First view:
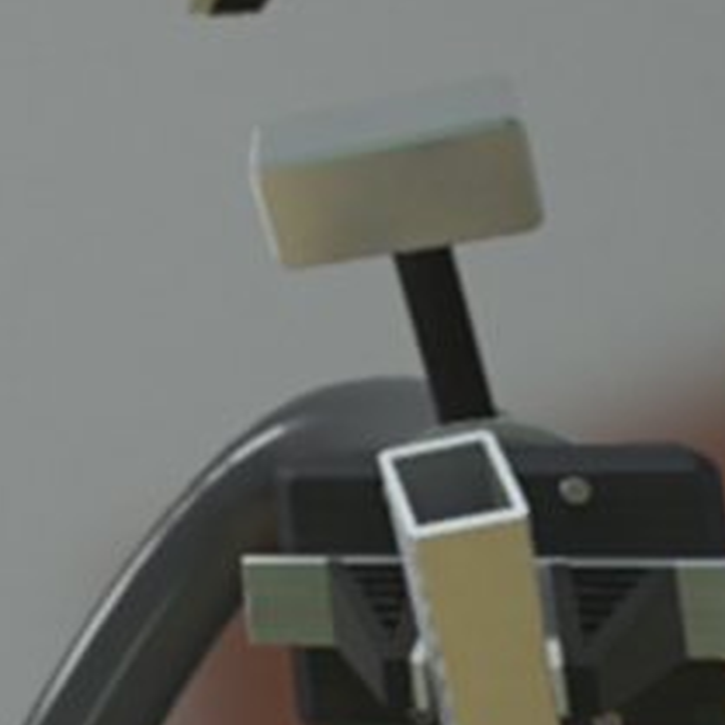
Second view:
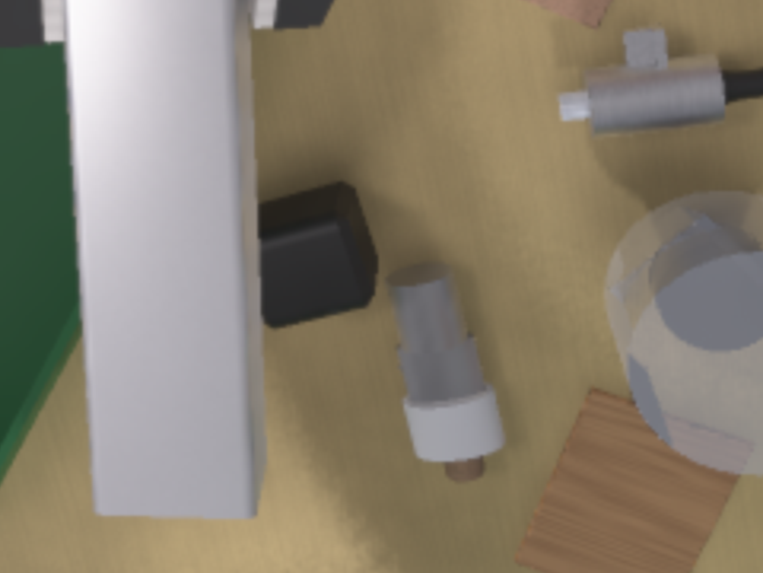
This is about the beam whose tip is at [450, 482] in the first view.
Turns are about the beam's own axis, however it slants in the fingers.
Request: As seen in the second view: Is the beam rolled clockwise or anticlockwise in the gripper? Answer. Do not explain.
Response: Clockwise

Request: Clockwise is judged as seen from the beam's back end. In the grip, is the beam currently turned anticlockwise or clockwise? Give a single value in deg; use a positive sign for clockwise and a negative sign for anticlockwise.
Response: 14

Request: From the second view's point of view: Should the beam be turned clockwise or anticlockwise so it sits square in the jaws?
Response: Anticlockwise
